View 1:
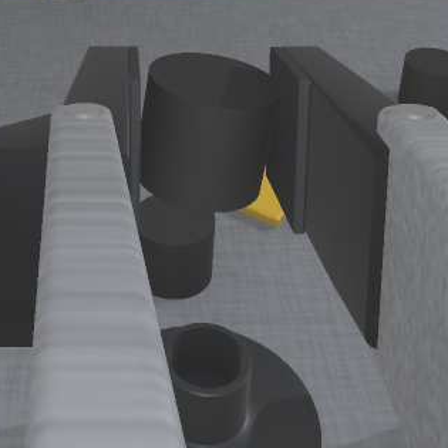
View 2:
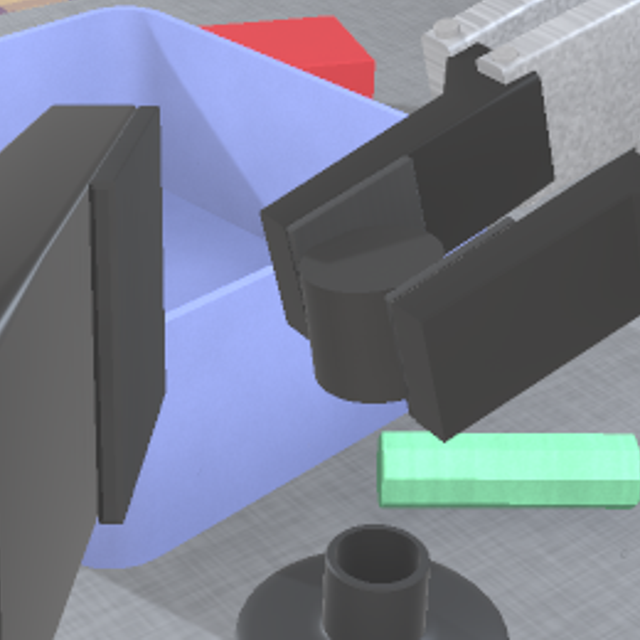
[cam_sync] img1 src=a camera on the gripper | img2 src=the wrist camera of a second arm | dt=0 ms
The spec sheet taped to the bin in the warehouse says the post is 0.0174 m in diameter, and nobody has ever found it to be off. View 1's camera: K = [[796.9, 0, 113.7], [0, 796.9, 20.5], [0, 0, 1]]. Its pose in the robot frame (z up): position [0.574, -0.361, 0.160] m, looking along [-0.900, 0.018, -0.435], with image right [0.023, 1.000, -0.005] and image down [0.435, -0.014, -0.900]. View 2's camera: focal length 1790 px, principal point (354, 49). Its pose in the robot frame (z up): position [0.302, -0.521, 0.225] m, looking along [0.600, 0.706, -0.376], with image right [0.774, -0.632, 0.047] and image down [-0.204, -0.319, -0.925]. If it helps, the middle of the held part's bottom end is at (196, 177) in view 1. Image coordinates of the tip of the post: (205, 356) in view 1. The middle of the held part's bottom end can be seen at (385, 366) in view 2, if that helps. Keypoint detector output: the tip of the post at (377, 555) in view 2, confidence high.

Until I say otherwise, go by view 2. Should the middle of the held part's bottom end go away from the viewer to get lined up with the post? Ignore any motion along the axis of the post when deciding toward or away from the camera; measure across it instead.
Yes

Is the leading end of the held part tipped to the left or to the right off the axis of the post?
Right
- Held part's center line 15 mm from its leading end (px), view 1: (210, 99)
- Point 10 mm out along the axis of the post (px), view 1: (208, 317)
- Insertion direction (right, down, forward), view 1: [0.00, 0.90, 0.43]
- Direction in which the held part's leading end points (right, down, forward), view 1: [-0.13, 0.93, 0.33]
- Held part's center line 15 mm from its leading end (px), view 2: (374, 280)
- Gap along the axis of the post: 39 mm
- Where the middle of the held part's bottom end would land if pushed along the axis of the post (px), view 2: (372, 573)
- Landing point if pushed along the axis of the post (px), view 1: (188, 341)
